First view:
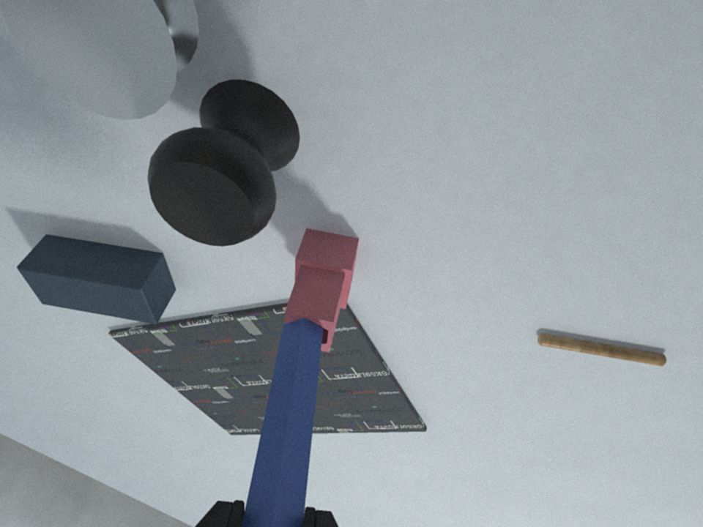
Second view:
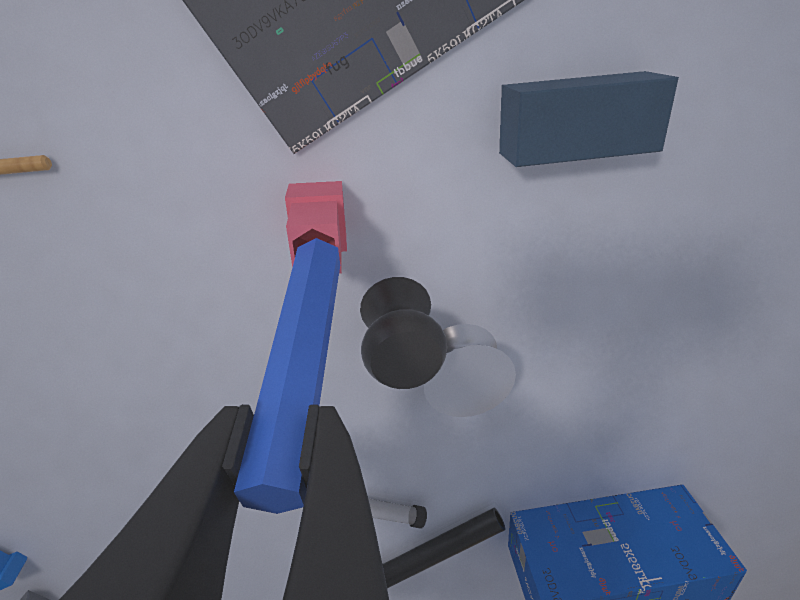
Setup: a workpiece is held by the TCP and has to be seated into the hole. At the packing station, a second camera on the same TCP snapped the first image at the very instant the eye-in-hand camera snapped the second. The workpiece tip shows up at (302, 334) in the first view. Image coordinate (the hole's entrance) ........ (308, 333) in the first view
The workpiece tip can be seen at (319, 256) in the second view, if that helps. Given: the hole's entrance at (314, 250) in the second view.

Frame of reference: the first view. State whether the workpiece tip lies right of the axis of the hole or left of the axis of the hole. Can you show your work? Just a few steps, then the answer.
Tip at (302, 334), hole at (308, 333)
Gap along the axis ≈ 1.8 mm
Pushed straight in, it lands at (304, 330)
Its miss has a component of 4.6 px left
Scale that way ≈ 3.11 px/mm
Offset = 4.6 / 3.11 = 1.5 mm
Answer: left
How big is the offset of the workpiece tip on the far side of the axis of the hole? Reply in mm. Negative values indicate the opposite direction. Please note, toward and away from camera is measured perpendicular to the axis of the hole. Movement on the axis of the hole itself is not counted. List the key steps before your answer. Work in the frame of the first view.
The first view: tip at (302, 334), hole at (308, 333)
The second view: tip at (319, 256), hole at (314, 250)
Let g be the gap along the axis, d the offset away from the first view's camera, and s the offset to the right in the first view
s ≈ -1.5 mm
In the first view it looks 0.9 mm out along the axis: 0.84 g + 0.55 d = 0.9
In the second view it looks 1.7 mm out along the axis: 0.43 g - 0.9 d + 0.06 s = 1.7
Solving: g = 1.8 mm, d = -1.1 mm
Answer: -1.1
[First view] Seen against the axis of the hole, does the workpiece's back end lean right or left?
right
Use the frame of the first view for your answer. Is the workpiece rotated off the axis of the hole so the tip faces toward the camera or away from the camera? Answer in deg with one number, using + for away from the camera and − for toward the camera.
14
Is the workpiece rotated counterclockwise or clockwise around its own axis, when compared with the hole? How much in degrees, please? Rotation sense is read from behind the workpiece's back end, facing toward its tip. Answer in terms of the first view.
0°
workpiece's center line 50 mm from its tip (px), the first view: (279, 483)
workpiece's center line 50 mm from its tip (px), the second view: (292, 390)
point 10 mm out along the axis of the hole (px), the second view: (313, 265)
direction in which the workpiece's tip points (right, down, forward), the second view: [0.00, -0.70, 0.71]
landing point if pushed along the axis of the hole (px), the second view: (319, 254)
